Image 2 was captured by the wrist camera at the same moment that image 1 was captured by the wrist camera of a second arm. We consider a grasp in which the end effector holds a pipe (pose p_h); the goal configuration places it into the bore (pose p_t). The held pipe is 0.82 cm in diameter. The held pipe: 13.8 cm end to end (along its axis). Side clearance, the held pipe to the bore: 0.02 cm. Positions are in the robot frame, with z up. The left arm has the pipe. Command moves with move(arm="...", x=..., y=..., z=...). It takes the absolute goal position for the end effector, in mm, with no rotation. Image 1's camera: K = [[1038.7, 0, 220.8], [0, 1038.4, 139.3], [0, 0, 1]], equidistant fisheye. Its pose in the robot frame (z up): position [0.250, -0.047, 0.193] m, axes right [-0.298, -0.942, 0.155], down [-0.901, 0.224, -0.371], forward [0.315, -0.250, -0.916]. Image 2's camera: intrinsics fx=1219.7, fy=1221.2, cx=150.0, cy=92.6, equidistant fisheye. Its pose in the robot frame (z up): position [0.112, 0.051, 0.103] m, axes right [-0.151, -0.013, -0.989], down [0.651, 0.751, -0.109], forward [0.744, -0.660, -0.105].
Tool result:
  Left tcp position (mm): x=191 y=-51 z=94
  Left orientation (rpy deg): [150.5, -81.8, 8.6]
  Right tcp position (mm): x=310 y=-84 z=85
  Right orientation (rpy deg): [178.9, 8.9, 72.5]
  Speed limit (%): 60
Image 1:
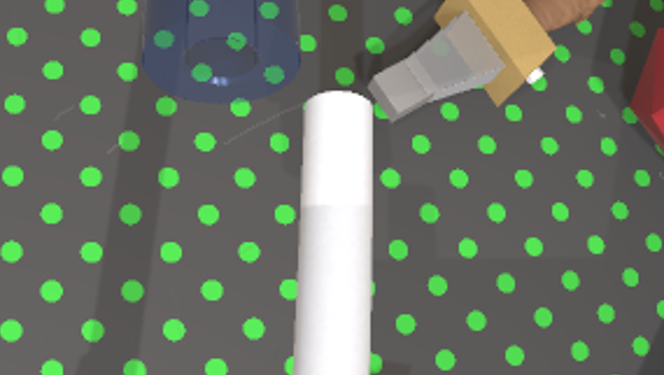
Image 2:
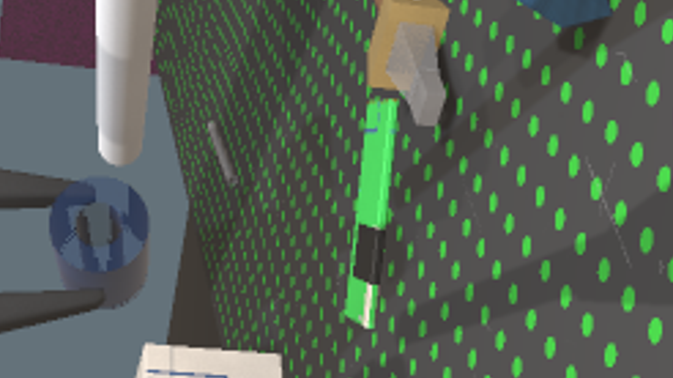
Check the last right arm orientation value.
[178.9, 8.9, 72.5]
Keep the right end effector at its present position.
move(arm="right", x=310, y=-84, z=85)
